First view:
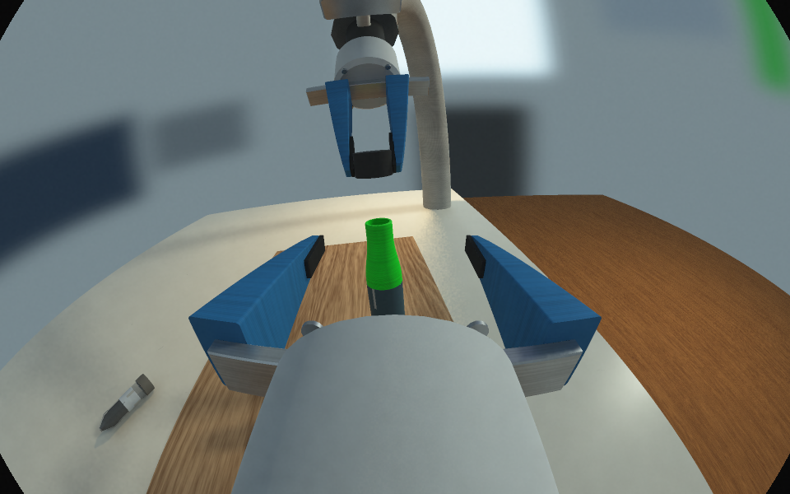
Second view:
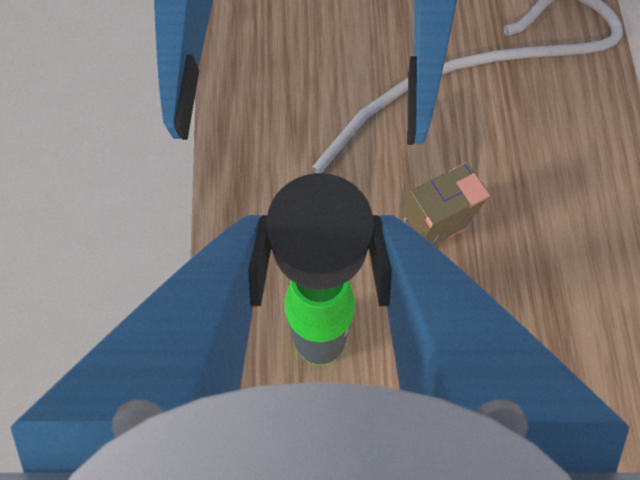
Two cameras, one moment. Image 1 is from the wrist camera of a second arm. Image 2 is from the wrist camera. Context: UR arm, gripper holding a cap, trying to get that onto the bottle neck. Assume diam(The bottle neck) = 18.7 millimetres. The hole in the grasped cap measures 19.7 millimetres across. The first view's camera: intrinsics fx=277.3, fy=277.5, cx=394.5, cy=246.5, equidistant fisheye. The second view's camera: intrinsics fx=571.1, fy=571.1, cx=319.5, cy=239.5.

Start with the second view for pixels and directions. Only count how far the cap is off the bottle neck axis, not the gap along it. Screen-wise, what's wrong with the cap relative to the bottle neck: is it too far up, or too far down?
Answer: It's too far up on the screen.
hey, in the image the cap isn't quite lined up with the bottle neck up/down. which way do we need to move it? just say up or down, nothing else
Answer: down
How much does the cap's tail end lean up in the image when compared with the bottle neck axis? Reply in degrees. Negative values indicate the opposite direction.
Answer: 0.0
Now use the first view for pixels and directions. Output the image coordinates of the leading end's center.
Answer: (373, 175)
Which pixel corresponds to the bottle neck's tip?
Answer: (378, 221)
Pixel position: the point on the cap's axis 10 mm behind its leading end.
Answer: (372, 160)
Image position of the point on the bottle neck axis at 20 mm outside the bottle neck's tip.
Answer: (375, 193)
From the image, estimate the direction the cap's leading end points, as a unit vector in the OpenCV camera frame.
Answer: [0.07, 0.92, 0.38]
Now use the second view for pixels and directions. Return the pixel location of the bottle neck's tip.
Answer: (319, 277)
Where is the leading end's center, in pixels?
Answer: (320, 243)
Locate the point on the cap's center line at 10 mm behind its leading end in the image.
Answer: (320, 230)
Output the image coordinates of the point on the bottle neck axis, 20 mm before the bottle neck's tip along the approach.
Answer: (319, 260)
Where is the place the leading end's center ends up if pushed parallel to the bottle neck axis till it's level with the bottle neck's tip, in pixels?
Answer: (320, 274)
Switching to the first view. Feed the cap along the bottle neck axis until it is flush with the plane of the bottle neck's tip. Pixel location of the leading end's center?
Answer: (378, 222)
